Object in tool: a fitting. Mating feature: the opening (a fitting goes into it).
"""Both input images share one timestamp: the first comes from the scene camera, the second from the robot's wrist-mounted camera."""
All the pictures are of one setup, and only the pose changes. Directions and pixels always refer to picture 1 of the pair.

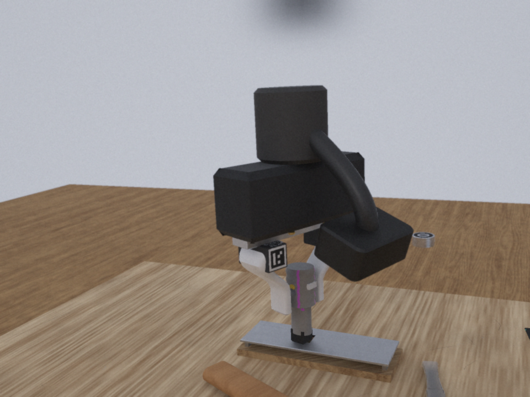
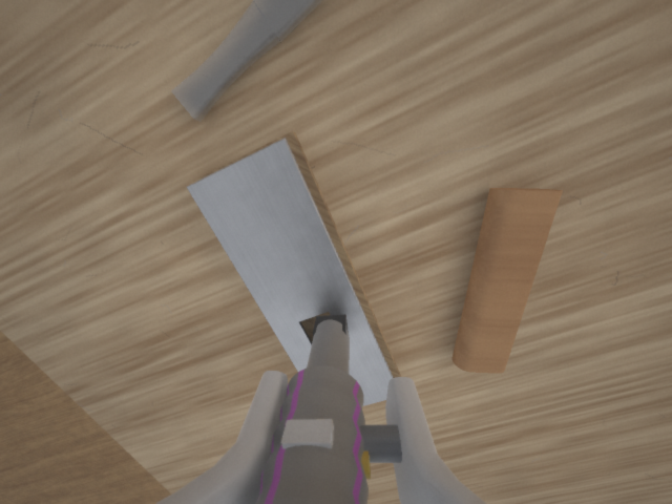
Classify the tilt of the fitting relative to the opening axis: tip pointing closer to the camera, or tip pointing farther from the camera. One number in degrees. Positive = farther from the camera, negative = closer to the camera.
-2
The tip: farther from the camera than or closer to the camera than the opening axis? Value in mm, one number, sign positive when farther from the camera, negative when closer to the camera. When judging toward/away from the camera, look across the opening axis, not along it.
-5
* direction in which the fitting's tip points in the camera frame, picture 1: [0.03, 0.98, 0.18]

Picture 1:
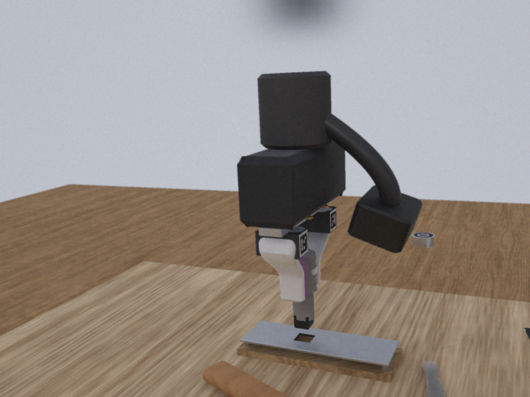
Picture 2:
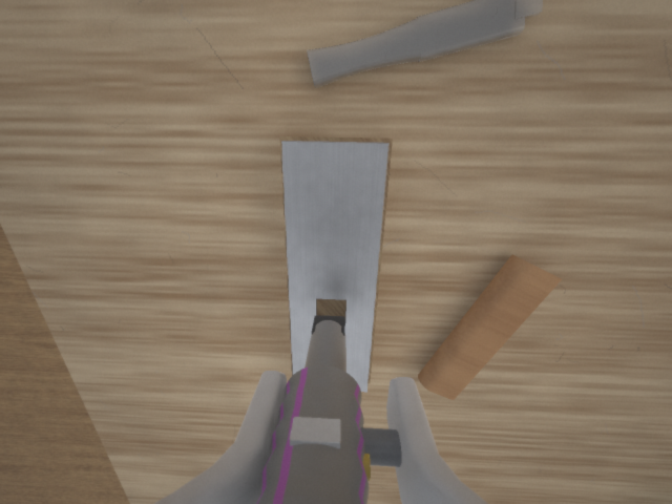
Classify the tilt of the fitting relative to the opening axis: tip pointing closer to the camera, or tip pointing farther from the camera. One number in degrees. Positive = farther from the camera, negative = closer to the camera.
0
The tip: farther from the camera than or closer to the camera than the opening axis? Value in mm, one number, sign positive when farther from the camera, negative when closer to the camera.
0
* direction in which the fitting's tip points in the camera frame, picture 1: [0.05, 0.98, 0.21]

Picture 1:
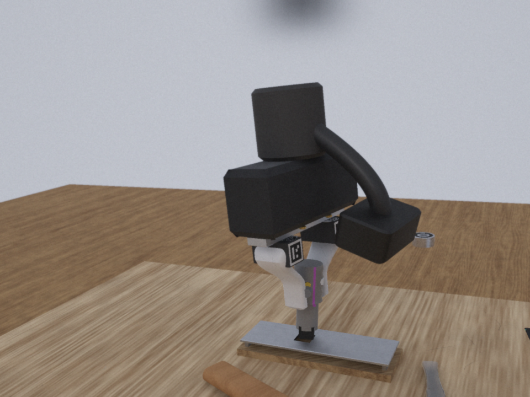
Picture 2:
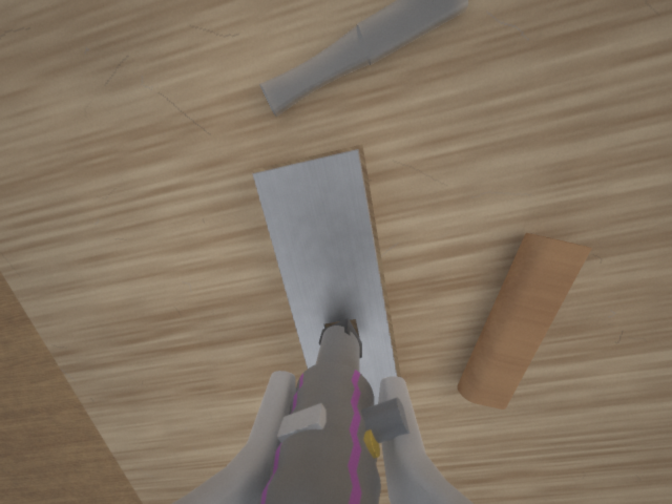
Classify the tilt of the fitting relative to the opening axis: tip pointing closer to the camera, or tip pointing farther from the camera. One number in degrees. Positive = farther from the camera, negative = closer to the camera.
-1
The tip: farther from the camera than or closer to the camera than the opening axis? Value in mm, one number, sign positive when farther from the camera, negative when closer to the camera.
-1
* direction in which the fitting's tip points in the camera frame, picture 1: [-0.02, 0.98, 0.20]

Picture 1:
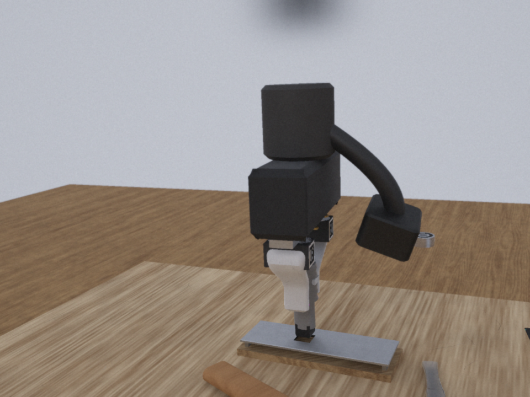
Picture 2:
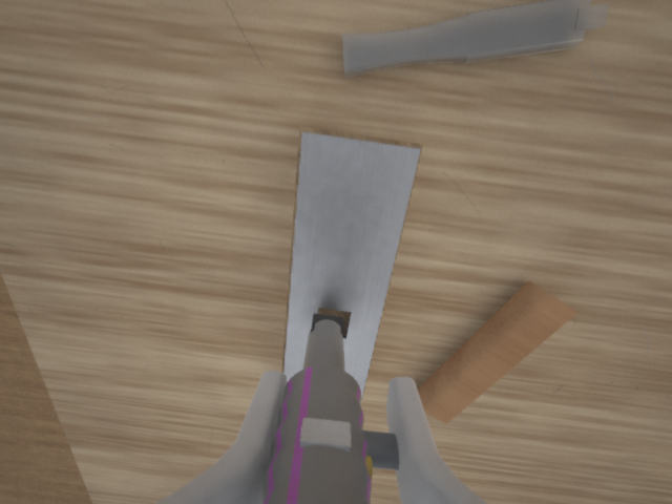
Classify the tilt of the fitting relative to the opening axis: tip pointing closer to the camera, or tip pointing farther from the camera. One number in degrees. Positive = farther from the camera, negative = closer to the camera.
2
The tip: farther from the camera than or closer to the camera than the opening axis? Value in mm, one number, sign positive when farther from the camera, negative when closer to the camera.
2
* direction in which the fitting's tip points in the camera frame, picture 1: [0.06, 0.97, 0.25]

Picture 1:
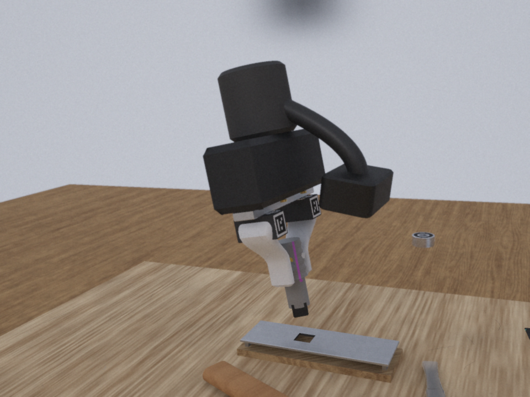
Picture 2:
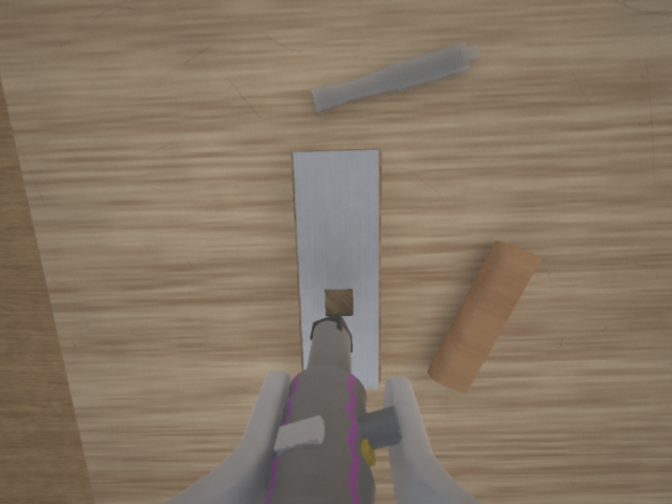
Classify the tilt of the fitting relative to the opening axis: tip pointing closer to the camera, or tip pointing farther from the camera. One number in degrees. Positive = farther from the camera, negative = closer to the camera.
-6
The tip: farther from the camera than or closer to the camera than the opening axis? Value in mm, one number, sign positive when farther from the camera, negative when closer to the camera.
4
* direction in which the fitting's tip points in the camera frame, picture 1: [0.20, 0.98, 0.10]
